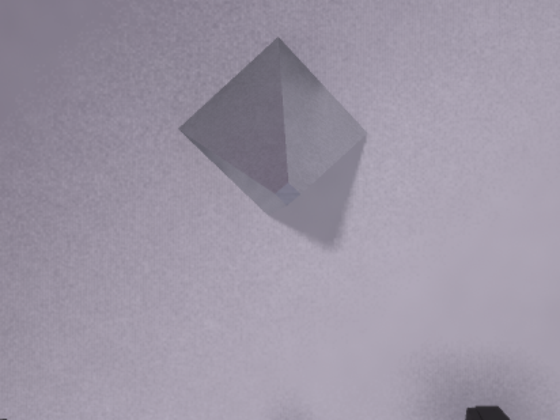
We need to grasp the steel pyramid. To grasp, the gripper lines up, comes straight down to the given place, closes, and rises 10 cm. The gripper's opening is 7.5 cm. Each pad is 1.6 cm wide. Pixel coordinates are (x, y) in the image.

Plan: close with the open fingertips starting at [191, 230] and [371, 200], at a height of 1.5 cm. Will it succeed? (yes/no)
no
